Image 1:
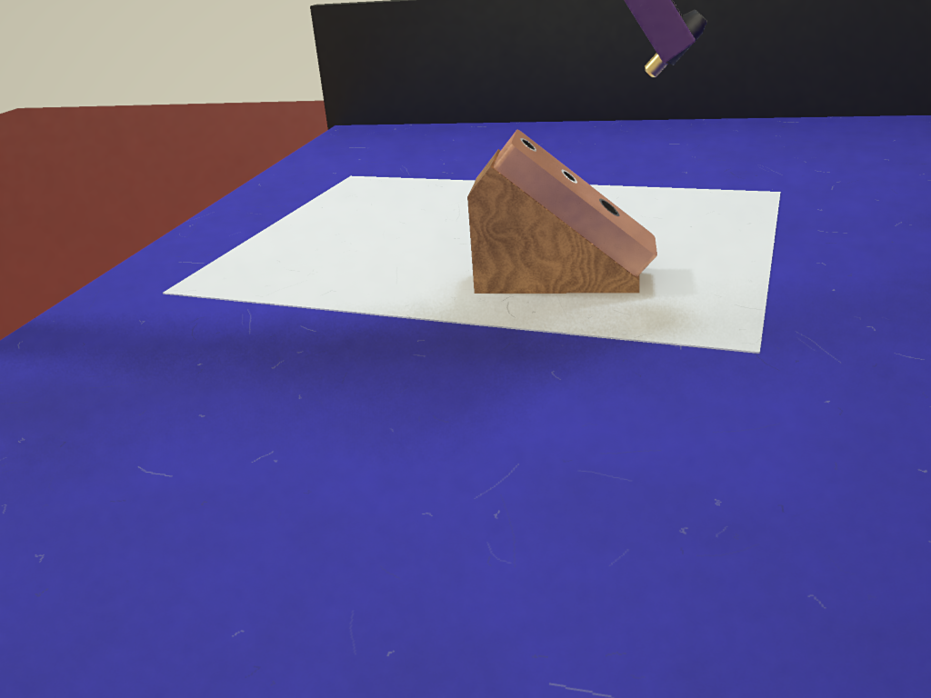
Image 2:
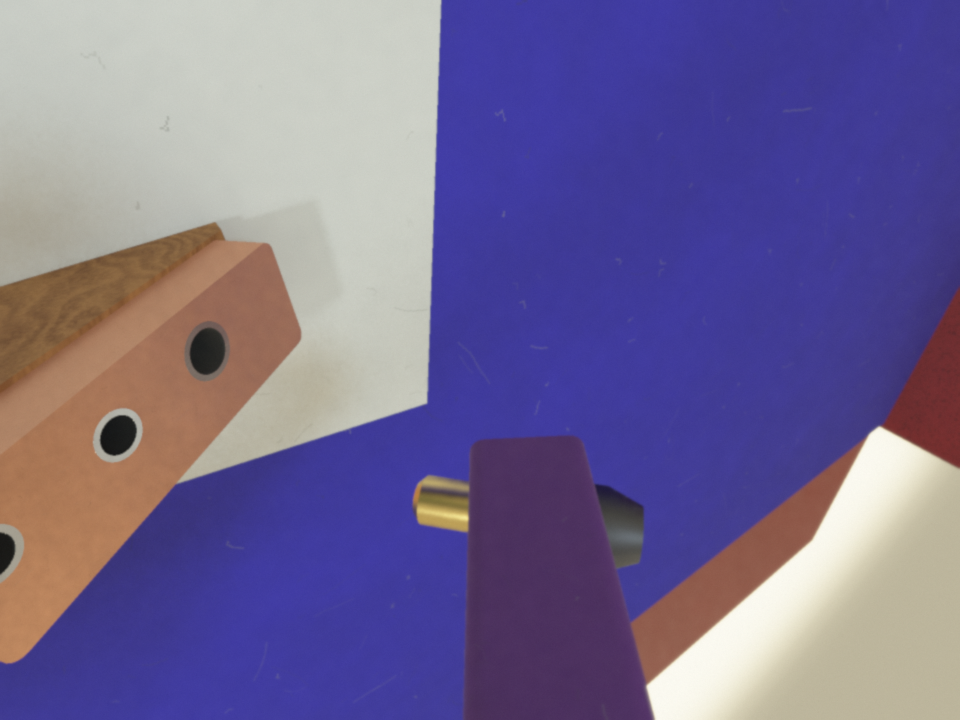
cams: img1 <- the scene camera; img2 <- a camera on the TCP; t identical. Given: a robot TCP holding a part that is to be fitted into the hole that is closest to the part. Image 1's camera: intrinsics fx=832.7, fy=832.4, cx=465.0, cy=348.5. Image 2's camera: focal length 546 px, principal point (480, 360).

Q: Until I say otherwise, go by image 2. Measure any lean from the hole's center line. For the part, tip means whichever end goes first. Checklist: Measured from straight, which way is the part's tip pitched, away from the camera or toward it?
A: The tip is pitched 3° toward the camera.
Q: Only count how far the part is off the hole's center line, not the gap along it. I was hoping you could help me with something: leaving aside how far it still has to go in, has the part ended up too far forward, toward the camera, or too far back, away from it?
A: forward
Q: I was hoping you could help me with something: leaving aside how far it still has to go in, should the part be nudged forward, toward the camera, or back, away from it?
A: back
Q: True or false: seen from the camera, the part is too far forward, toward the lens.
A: True
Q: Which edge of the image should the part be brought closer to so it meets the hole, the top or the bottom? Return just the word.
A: top
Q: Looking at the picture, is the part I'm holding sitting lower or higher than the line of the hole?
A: lower
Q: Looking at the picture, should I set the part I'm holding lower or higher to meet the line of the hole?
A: higher
